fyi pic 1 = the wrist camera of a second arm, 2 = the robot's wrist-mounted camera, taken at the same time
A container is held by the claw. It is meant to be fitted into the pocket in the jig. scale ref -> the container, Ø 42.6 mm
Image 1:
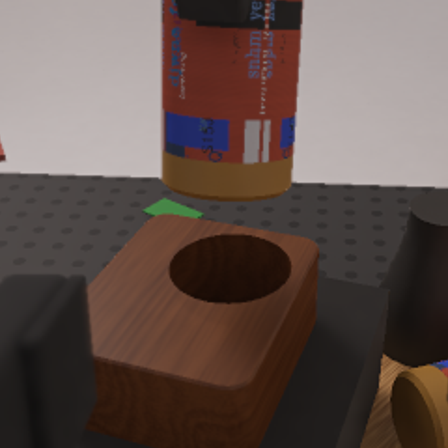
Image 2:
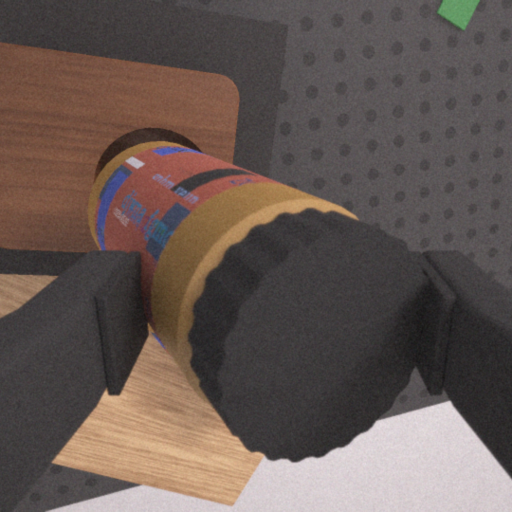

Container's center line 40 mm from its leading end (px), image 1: [230, 60]
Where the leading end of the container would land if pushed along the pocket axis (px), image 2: [155, 187]
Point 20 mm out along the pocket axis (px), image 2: [157, 200]
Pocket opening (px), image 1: [230, 266]
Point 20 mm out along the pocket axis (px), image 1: [228, 217]
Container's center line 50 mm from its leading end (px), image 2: [222, 260]
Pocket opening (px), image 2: [155, 187]
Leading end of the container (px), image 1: [226, 186]
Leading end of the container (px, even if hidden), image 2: [158, 209]
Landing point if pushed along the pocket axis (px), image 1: [230, 266]
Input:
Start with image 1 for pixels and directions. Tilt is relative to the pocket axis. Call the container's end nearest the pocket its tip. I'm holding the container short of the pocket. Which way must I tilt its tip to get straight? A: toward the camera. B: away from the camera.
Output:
B
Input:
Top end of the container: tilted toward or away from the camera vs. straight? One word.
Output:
away
